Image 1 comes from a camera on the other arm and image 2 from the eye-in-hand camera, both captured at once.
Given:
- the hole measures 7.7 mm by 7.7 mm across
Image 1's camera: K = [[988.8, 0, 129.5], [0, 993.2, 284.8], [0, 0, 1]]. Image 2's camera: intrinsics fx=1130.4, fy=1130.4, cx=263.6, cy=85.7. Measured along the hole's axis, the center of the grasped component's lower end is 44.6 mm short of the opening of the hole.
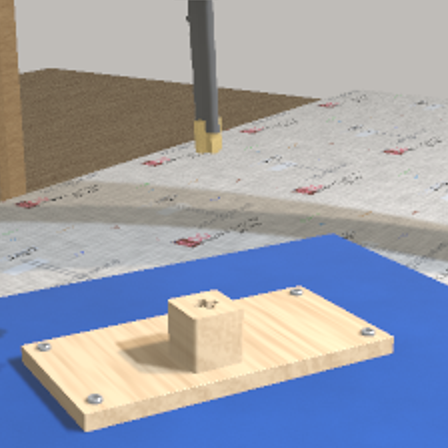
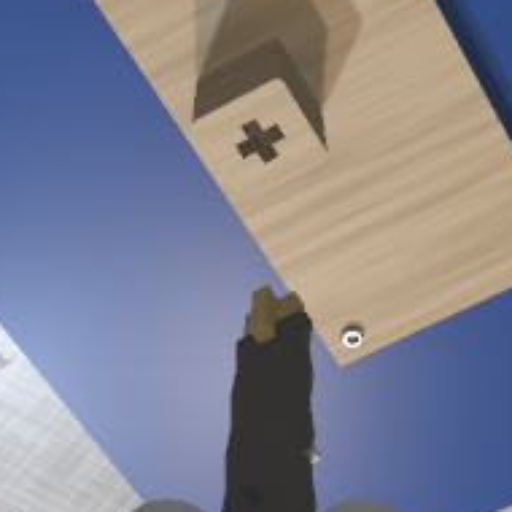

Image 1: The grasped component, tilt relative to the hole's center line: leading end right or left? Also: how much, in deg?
Right, 4 deg
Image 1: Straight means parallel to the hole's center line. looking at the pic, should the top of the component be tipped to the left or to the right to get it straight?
right
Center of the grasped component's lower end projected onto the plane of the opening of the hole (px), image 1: (208, 302)
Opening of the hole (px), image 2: (260, 141)
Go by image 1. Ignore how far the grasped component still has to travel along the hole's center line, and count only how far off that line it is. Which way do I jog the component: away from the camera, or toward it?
toward
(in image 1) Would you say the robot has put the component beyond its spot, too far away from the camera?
Yes
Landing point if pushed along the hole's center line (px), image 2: (269, 145)
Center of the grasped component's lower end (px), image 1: (209, 150)
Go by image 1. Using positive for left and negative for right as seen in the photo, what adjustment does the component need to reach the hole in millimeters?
+0.8 mm
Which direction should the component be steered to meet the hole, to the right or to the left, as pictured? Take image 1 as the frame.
It should be steered to the left.
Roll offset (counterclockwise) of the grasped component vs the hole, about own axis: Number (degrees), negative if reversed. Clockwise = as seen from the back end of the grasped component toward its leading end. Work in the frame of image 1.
1
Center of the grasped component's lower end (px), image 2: (274, 308)
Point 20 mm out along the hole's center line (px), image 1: (205, 238)
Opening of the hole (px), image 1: (205, 304)
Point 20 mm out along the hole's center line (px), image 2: (260, 204)
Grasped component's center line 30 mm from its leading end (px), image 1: (202, 39)
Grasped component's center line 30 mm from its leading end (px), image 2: (268, 469)
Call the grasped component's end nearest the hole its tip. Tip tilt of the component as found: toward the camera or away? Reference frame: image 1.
As found, the tip is tilted 2° away from the camera.
